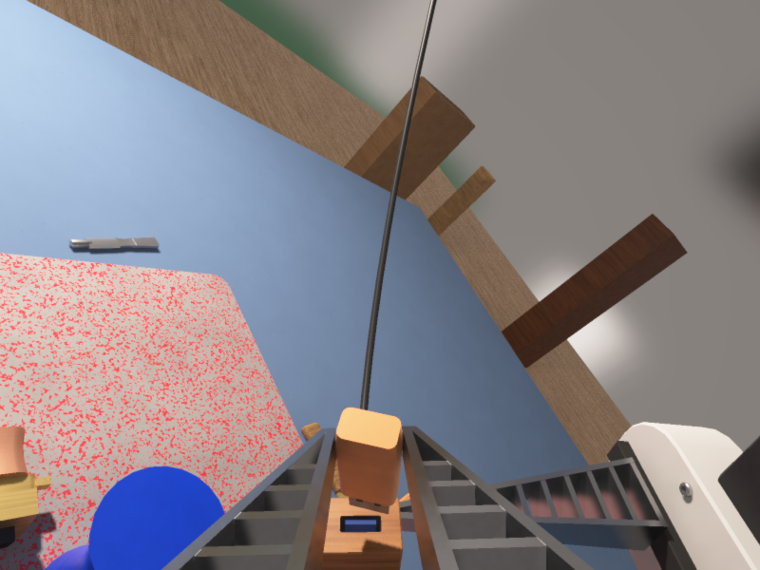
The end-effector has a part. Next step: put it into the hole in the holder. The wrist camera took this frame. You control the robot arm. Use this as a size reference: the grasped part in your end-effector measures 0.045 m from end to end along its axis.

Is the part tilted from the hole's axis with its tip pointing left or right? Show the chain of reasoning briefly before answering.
Tip at (370, 502)
30 mm back along its center line: (369, 456)
If it were straight, that would be at (374, 439)
The difference has a component of 4.0 px left
At about 3.89 px/mm, that's 4.0 / 3.89 = 1.0 mm
Its rear end leans asin(1.0 / 30) = 2° that way, so its tip points right
Answer: right
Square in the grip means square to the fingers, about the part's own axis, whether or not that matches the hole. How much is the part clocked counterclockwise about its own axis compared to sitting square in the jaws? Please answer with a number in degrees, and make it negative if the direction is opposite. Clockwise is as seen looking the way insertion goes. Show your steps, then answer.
Across its tip, its midline runs from (350, 497) to (390, 507)
Square in the fingers, that would run from (350, 502) to (390, 501)
So it's rolled about 15° clockwise
Answer: -15
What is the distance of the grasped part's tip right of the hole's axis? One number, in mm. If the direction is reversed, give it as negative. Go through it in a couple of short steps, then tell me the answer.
Tip at (370, 502), hole at (360, 523)
Gap along the axis ≈ 10.5 mm
Pushed straight in, it lands at (369, 520)
Its miss has a component of 8.4 px right
Scale that way ≈ 3.24 px/mm
Offset = 8.4 / 3.24 = 2.6 mm
Answer: 2.6
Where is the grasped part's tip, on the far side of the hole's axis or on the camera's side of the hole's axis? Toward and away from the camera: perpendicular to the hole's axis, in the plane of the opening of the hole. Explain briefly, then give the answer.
Tip at (370, 502), hole at (360, 523)
Gap along the axis ≈ 10.5 mm
Pushed straight in, it lands at (369, 520)
Its miss has a component of 3.6 px away from the camera
Scale that way ≈ 3.19 px/mm
Offset = 3.6 / 3.19 = 1.1 mm
Answer: far side
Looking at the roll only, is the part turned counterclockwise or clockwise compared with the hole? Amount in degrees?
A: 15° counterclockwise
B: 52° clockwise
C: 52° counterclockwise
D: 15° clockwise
D
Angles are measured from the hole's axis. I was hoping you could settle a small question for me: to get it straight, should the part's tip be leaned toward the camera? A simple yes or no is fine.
Yes
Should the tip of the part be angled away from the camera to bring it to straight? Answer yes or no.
no
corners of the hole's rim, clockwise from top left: (340, 515), (380, 515), (381, 532), (339, 532)
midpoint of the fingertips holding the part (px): (369, 441)
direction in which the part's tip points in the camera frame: [0.00, 0.71, 0.71]
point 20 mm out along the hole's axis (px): (362, 487)
